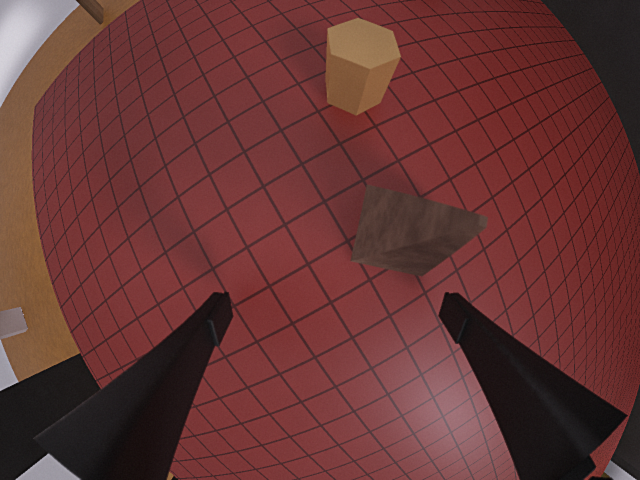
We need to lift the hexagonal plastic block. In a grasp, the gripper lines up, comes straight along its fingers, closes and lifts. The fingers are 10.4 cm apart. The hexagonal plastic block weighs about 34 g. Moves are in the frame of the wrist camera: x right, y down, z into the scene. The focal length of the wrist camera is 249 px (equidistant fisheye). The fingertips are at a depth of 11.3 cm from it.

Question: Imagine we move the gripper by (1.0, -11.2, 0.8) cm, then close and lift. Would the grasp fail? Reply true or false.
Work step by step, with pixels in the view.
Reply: Open fingertips: (261, 94) and (440, 105)
Their height above the table: 0.9 cm
Way in: clear.
The fingers overlap it by 3.6 cm from their tips.
Width at the pads: 3.1 cm
Once gripped, the pads press on it head-on.
Weight: about 34 g
Center of mass: (357, 68)
The pads can hold that.
Answer: false

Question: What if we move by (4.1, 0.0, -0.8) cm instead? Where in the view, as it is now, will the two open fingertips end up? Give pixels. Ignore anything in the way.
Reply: (316, 311) and (509, 299)

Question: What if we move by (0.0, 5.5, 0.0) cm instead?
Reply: (241, 397) and (428, 394)

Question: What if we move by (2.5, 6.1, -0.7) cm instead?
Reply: (285, 417) and (467, 400)
